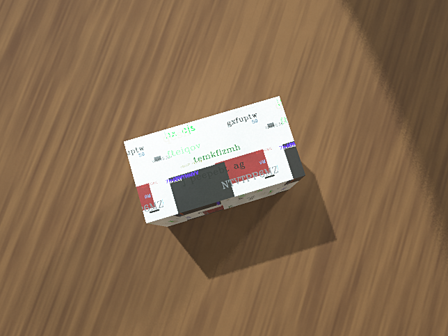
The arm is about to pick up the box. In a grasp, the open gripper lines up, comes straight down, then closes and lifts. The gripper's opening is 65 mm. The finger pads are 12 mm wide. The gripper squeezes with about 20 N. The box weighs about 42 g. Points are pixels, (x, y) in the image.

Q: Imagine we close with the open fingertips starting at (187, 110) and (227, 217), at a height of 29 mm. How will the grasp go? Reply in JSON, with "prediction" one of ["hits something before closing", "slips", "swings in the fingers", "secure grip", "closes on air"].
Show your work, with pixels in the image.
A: Way in: clear.
The fingers overlap it by 20 mm from their tips.
Width at the pads: 43 mm
Once gripped, the pads press on it head-on.
Weight: about 42 g
Center of mass: (216, 169), 4 mm horizontally from the middle of where it's gripped
The pads can hold that.
Answer: {"prediction": "secure grip"}
